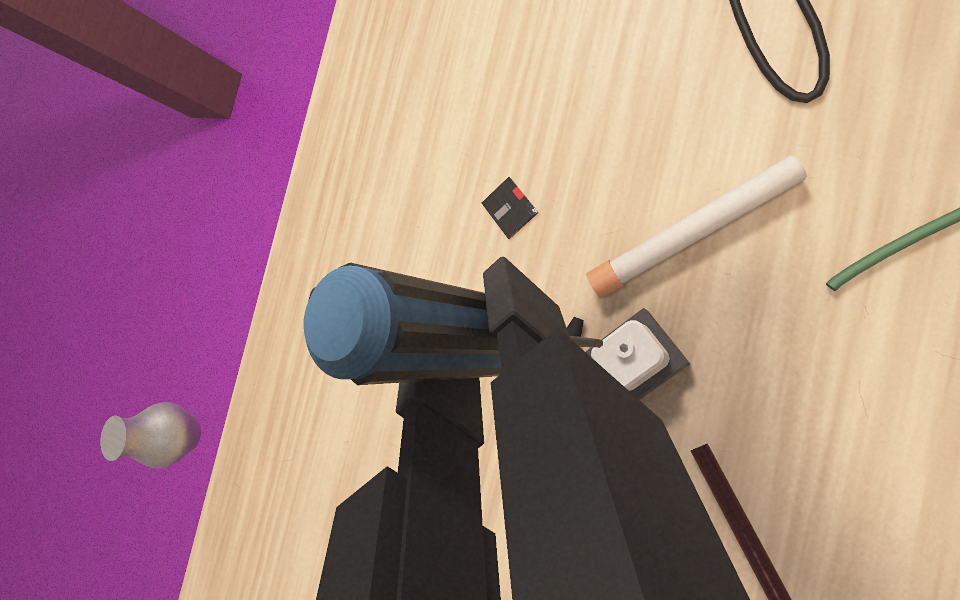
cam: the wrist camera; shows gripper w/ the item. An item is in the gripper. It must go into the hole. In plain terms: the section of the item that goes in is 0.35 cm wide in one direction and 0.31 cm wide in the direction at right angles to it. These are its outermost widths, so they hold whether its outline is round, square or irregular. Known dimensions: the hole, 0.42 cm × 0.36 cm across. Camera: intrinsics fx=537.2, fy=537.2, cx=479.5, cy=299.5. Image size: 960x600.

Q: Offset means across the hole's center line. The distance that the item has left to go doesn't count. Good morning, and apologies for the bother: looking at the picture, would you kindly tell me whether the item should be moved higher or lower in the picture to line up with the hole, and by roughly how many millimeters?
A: Higher, by 1 mm

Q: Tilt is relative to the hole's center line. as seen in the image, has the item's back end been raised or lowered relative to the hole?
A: it's been lowered.
